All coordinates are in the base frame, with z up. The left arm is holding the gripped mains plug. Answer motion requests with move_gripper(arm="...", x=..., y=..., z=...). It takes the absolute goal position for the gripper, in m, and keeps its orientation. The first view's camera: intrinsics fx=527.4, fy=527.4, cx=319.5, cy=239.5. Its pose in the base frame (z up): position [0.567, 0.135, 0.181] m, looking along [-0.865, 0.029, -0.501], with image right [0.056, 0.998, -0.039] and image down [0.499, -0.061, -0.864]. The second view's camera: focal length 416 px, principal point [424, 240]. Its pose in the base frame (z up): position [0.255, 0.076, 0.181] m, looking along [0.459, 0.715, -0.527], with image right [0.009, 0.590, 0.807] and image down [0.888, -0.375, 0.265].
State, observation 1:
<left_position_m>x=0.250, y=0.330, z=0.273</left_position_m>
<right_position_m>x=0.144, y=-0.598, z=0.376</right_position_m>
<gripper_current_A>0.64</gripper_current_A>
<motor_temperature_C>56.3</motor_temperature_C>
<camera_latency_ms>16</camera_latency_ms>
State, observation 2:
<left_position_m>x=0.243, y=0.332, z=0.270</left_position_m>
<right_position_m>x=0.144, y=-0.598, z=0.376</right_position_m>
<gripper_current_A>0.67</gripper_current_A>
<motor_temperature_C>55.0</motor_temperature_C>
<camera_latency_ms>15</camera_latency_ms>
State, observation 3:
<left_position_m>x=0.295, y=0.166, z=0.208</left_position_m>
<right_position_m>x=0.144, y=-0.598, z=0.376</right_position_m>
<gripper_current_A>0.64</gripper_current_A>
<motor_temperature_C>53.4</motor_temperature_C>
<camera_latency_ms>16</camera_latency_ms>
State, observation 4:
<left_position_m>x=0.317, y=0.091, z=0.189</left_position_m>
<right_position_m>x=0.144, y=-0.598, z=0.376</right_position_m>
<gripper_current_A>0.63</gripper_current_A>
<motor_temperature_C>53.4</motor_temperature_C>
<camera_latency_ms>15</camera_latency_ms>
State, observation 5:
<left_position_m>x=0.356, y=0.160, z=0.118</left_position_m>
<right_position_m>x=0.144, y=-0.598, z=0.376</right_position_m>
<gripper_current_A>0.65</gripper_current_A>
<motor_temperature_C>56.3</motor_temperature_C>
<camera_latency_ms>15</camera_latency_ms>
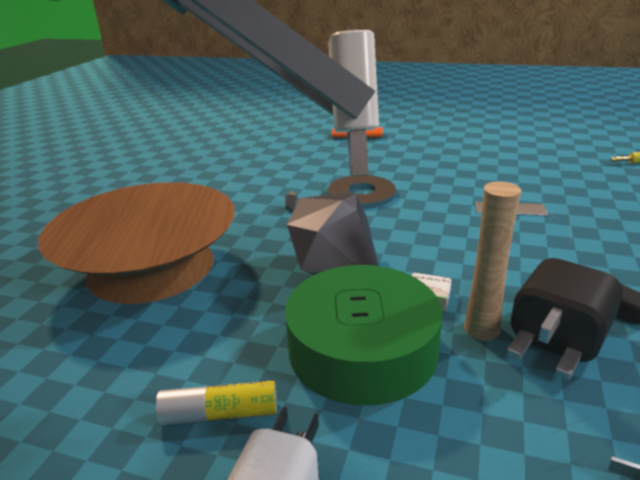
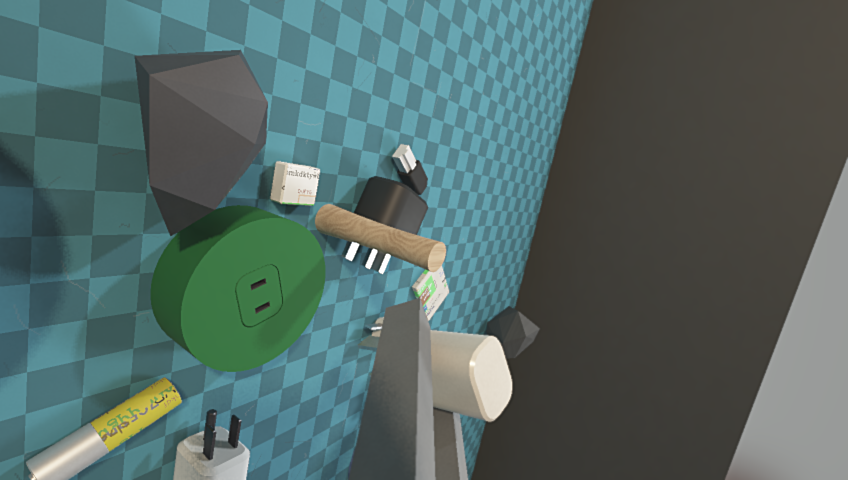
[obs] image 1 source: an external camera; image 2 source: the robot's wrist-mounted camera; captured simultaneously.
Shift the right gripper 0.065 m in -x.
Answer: move_gripper(arm="right", x=0.079, y=-0.598, z=0.376)
